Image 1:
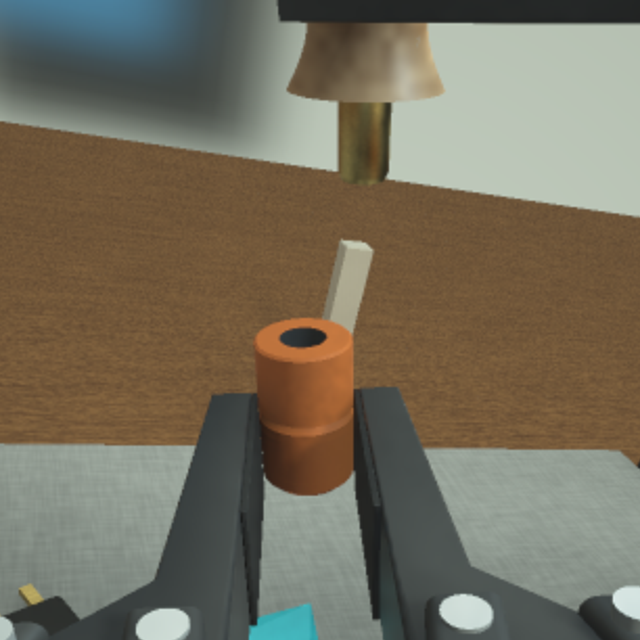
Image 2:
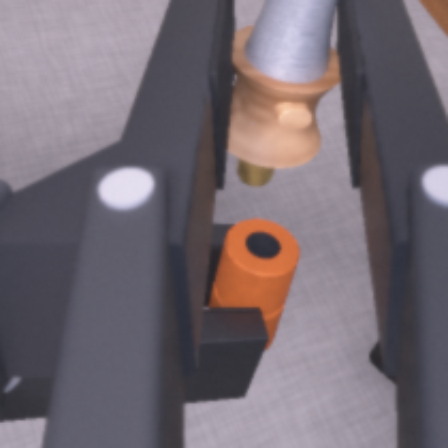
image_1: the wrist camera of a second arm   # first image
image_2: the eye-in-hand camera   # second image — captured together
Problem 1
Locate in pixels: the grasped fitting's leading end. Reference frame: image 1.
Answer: [362, 179]
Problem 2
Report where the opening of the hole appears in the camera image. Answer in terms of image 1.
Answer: [303, 337]
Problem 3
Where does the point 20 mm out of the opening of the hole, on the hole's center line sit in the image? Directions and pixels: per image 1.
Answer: [297, 196]
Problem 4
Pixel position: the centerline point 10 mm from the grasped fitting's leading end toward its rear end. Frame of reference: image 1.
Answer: [365, 87]
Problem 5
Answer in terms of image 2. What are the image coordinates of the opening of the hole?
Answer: [263, 245]
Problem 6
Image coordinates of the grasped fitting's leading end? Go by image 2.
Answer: [253, 175]
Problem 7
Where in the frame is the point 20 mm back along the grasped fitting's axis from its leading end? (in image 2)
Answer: [280, 76]
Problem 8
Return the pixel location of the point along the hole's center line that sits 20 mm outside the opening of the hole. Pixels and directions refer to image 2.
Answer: [286, 163]
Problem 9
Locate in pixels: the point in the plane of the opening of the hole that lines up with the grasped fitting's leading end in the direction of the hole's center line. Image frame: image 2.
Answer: [226, 280]
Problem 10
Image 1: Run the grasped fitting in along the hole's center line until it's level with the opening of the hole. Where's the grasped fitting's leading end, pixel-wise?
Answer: [362, 362]
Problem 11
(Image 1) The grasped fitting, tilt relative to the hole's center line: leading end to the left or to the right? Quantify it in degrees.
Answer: 2° left
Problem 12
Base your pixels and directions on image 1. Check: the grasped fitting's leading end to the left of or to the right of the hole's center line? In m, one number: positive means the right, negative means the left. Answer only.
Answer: 0.0082
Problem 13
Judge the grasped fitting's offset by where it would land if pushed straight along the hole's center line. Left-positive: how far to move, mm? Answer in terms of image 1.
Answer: 8.2 mm
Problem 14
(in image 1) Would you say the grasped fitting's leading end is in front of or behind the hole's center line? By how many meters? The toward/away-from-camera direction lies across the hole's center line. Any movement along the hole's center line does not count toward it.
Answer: 0.0084 m in front
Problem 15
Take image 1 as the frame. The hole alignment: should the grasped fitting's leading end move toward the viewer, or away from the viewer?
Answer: away
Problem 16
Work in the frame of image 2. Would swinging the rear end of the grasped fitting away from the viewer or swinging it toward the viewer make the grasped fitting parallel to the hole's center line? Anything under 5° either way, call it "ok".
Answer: ok
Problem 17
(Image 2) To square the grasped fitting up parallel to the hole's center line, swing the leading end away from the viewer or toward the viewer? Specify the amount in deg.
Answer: 1° toward
